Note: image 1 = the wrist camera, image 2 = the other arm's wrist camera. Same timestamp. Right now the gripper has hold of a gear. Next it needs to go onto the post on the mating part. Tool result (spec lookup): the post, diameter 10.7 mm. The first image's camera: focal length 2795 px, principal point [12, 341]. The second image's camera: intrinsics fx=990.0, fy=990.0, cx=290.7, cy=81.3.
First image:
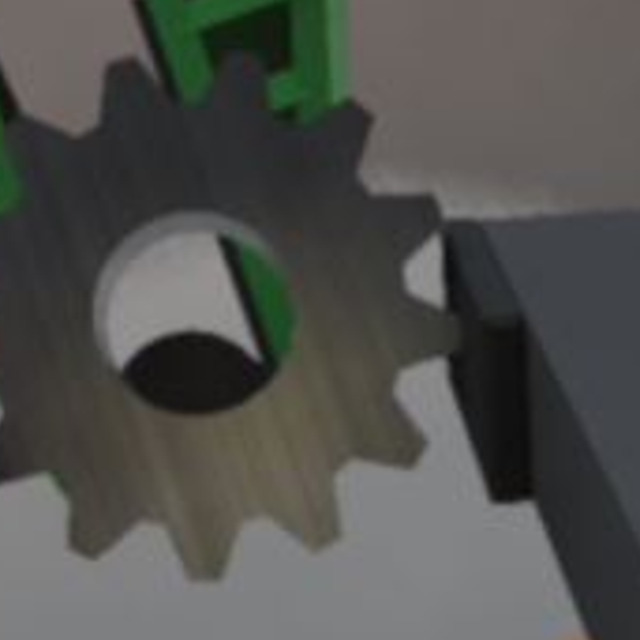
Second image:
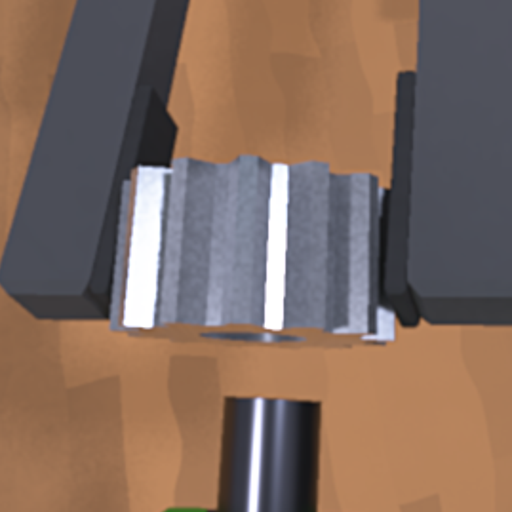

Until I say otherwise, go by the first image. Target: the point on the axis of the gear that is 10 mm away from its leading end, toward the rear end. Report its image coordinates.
[196, 318]

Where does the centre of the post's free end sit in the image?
[191, 413]

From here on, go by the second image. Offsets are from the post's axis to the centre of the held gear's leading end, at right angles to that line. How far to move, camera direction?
4.6 mm away from the camera.

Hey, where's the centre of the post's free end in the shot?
[272, 398]

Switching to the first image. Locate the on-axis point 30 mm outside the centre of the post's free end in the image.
[167, 390]

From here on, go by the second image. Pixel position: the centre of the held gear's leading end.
[252, 337]

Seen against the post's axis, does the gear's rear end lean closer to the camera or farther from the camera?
farther

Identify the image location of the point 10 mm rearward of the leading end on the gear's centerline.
[257, 243]

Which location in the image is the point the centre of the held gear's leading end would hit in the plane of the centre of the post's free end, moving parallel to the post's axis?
[249, 398]

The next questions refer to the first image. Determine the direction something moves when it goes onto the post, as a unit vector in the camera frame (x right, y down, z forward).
[0.11, 0.07, 0.99]

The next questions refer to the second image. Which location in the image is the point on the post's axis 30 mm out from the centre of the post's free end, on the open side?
[286, 130]

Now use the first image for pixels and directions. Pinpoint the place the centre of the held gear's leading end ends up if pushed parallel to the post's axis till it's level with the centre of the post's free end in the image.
[203, 331]

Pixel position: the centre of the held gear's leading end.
[199, 325]
